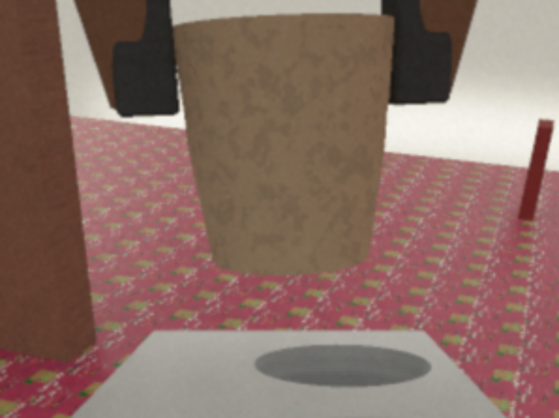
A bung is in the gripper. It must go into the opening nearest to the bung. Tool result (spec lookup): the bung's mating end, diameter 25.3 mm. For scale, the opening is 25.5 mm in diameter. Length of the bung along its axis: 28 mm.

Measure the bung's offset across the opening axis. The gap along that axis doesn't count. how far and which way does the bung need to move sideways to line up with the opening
7.4 mm right
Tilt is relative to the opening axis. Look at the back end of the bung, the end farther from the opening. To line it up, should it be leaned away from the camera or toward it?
Away
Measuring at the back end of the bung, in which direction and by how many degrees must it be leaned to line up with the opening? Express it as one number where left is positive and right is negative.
-2°
